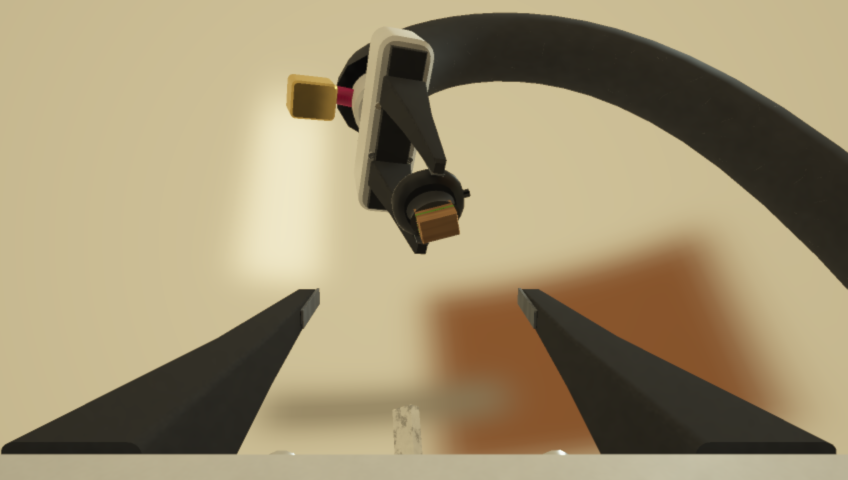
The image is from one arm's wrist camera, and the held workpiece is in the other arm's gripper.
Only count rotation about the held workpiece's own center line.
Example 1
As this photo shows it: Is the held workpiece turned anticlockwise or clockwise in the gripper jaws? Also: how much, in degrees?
21.6 degrees anticlockwise
